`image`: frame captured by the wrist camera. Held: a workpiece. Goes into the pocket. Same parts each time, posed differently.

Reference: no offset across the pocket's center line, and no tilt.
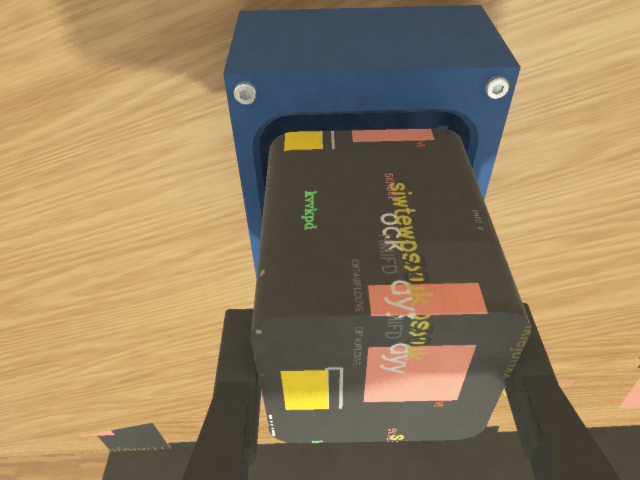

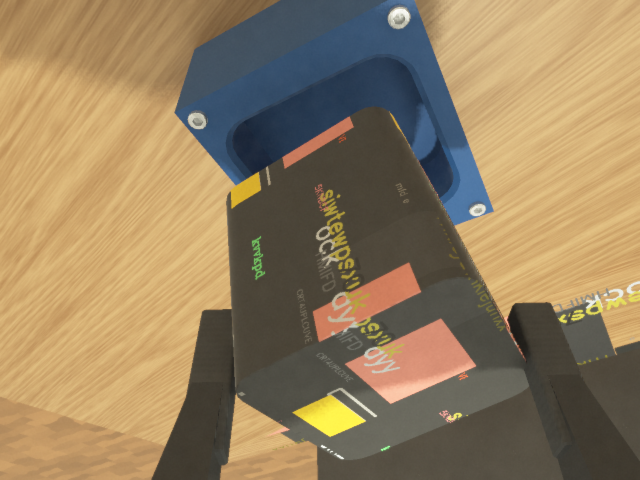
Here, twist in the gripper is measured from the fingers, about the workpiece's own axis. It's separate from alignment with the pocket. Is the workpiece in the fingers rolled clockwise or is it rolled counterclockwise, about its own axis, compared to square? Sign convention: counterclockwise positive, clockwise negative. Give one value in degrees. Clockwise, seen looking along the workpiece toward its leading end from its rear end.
+30
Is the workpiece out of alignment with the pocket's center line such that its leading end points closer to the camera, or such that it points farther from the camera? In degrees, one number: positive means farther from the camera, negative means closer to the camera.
+2
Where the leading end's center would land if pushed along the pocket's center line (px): (338, 172)
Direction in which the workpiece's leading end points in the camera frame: [-0.16, -0.68, 0.72]
